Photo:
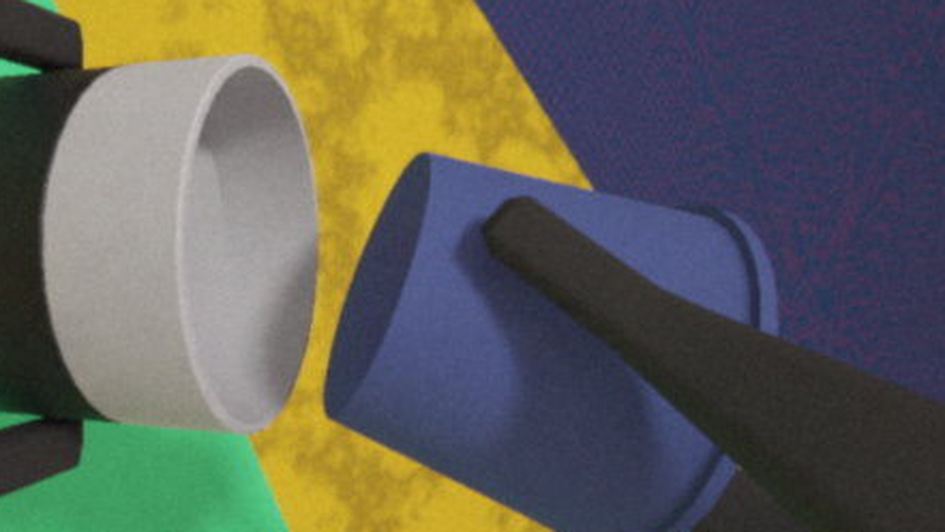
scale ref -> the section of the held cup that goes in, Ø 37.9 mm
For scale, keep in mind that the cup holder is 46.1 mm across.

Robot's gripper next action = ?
Swing the held cup's tail end 19.1 deg toward the top of the picture and 24.1 deg nearer to the camera, pivoting on its leading end. Move the held cup 5.0 mm toward the top of the picture and 8.4 mm nearer to the camera. Then slide it straight in.

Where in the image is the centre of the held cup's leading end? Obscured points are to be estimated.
x=372, y=284

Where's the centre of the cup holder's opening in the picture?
x=263, y=245

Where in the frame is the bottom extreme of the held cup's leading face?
x=325, y=416

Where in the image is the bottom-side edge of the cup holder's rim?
x=262, y=421

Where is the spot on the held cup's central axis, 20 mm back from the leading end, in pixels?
x=510, y=333

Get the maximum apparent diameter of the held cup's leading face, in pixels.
283 px

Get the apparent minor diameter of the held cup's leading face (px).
52 px

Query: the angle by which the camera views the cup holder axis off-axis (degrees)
68.9 deg

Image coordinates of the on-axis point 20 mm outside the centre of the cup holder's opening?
x=416, y=245

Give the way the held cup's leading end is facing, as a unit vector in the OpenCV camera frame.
[-0.94, -0.34, -0.05]

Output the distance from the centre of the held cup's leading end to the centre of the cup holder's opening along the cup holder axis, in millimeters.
12.6 mm

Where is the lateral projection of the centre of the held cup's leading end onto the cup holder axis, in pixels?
x=357, y=245

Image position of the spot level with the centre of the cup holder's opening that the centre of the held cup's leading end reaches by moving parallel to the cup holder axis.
x=284, y=282
